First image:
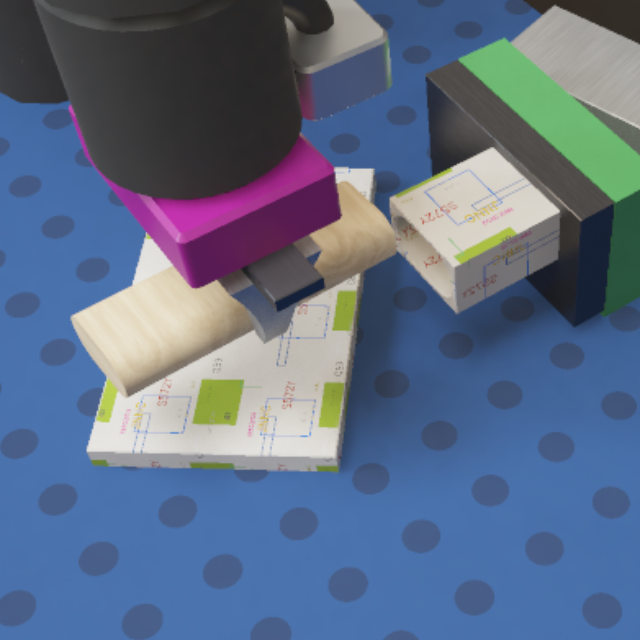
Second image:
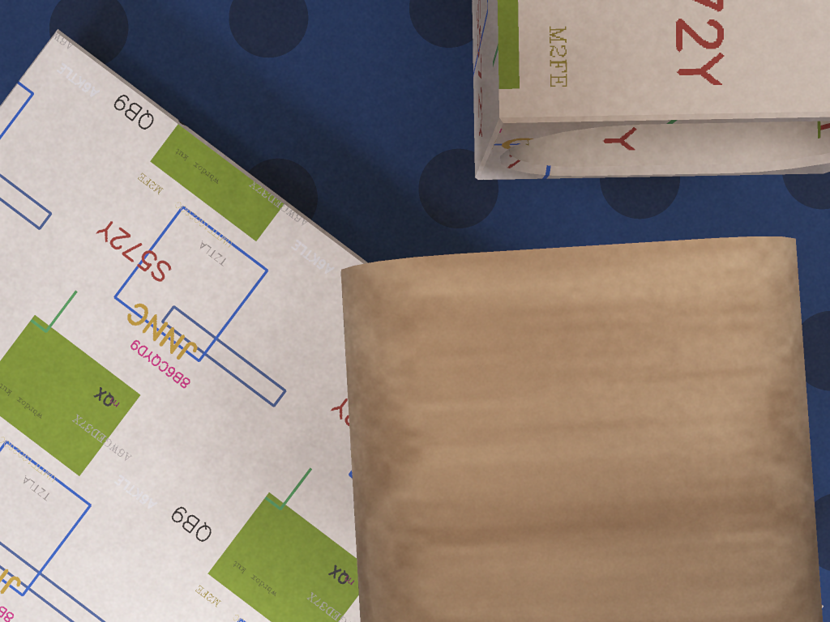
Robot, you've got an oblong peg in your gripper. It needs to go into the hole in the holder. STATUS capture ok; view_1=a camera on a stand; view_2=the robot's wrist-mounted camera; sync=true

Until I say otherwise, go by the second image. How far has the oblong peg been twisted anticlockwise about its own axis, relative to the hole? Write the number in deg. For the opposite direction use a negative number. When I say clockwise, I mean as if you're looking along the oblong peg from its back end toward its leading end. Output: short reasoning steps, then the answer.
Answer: Across its leading end, its midline runs from (344, 272) to (777, 246)
Matched to the hole, that would run from (343, 272) to (774, 246)
So it's rolled about 1° anticlockwise
Final answer: +1
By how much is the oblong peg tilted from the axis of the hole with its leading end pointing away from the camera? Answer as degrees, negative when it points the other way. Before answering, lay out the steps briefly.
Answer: Leading end at (558, 259)
20 mm back along its center line: (572, 481)
If it were straight, that would be at (562, 480)
The difference has a component of 0.5 px nearer to the camera
At about 2.93 px/mm, that's 0.5 / 2.93 = 0.2 mm
Its back end leans asin(0.2 / 20) = 1° that way, so its leading end points further from the camera
Final answer: +1
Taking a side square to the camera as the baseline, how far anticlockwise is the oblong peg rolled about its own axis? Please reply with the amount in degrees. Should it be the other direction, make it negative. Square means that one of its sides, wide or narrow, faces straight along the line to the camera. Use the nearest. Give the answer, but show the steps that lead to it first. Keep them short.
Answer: Across its leading end, its midline runs from (344, 272) to (777, 246)
Square to the camera, that would run from (352, 275) to (795, 241)
So it's rolled about 11° clockwise
Final answer: -11
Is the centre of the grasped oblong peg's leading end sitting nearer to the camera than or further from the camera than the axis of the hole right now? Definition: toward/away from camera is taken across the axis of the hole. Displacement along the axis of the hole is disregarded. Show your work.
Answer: The second image: leading end at (558, 259), hole at (691, 152)
The first image: leading end at (368, 217), hole at (422, 256)
Let g be the gap along the axis, d the offset away from the second image's camera, and s the offset to the right in the second image
s ≈ -12.8 mm
In the second image it looks 8.3 mm out along the axis: 0.98 g + 0.21 d + 0.02 s = 8.3
In the first image it looks -23.3 mm across the axis (down is positive): 0.84 d + 0.54 s = -23.3
Solving: g = 12.9 mm, d = -19.5 mm
Final answer: Nearer
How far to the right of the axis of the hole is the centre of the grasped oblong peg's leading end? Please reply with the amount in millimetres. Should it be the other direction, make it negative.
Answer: -12.8
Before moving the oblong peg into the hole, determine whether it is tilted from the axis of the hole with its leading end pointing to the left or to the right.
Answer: Left
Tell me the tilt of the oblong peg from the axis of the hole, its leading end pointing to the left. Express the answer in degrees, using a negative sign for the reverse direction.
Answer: +3
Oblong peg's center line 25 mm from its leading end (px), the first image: (314, 245)
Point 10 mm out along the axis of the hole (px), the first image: (401, 267)
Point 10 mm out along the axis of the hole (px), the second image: (693, 241)
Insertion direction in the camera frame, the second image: [-0.02, -1.00, 0.00]
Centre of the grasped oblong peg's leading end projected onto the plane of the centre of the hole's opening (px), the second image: (556, 118)
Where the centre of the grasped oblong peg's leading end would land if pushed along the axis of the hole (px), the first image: (395, 204)
